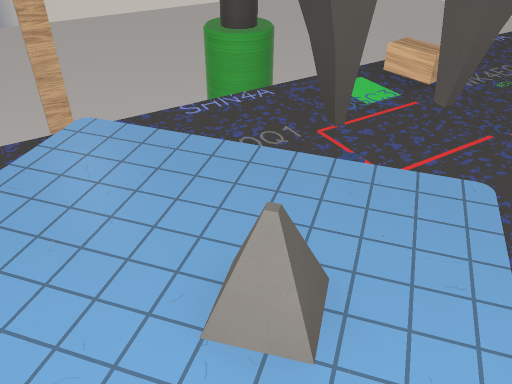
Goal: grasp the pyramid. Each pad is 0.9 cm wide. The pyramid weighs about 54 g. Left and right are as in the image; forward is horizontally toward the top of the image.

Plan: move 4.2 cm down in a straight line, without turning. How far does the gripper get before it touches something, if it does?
All the way
